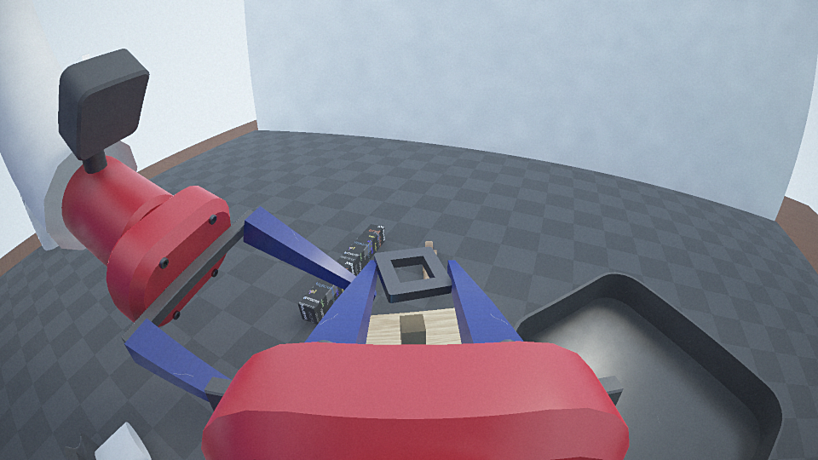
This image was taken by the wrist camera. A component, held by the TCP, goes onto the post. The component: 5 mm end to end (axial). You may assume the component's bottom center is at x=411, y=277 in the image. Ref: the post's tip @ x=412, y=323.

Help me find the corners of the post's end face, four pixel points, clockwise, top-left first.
x=399, y=315, x=422, y=313, x=426, y=330, x=401, y=333
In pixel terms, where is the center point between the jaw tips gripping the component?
x=412, y=265
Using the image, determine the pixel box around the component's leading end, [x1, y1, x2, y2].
[373, 254, 452, 304]
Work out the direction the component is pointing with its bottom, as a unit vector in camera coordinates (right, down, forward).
[-0.08, 0.83, 0.56]
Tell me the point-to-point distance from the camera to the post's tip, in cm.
15.2 cm
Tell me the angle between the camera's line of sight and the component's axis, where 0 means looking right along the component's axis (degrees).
49
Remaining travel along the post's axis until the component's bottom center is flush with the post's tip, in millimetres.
22.7 mm
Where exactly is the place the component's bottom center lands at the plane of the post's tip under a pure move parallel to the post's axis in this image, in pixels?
x=411, y=316
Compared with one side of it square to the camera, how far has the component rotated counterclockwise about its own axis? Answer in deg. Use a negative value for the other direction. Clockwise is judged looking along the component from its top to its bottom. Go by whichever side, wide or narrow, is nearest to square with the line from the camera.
22
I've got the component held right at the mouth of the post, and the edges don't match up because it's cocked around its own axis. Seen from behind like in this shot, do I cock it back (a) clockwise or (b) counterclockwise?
a
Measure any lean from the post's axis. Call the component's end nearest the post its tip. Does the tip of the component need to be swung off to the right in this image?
Yes.
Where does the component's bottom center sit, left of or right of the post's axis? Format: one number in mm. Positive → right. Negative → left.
-0.3
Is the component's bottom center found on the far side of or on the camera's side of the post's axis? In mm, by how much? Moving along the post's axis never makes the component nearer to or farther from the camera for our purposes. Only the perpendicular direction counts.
4.3 mm to the far side
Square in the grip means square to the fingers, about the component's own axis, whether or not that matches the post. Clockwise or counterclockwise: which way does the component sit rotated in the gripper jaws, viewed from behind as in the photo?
Counterclockwise
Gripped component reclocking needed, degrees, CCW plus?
-18°
